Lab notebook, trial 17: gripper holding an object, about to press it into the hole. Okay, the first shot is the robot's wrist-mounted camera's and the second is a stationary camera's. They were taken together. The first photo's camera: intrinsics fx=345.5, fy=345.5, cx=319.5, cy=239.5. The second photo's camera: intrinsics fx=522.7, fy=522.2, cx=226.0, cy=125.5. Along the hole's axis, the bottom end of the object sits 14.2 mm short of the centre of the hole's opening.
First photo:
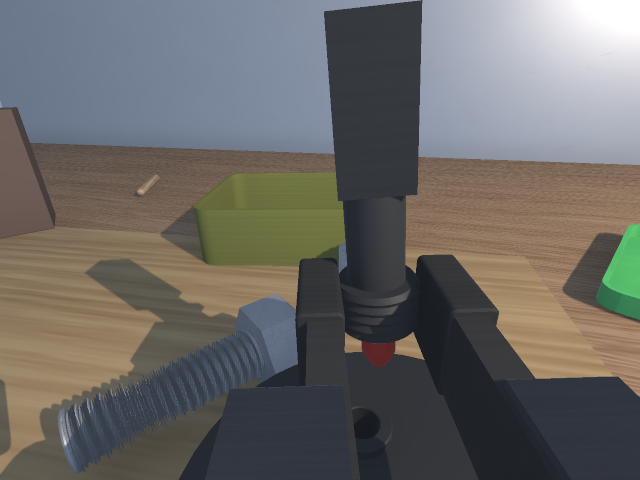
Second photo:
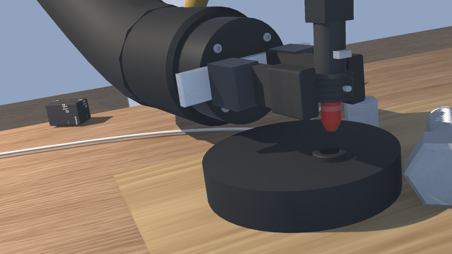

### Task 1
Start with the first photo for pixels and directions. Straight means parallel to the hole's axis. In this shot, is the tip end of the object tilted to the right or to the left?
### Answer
It's tilted to the right.
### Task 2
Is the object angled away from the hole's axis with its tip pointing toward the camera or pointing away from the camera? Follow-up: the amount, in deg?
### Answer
away, 1°
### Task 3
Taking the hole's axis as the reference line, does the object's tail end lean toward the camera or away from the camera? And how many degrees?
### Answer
toward, 1°
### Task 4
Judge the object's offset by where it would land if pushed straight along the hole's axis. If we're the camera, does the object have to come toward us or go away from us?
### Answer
toward us
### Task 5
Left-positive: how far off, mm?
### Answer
-3.9 mm
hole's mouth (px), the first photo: (361, 421)
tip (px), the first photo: (378, 360)
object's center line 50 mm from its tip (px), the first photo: (373, 192)
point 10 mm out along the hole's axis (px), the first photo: (362, 396)
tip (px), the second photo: (331, 129)
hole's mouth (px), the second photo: (329, 150)
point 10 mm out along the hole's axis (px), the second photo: (328, 131)
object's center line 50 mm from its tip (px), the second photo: (329, 23)
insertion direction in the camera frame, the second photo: [0.13, 0.95, 0.29]
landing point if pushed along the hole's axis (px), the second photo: (333, 157)
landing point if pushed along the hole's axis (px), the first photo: (376, 396)
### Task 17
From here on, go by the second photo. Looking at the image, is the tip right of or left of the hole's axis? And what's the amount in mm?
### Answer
right, 1.5 mm
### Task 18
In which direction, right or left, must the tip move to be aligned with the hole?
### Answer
left
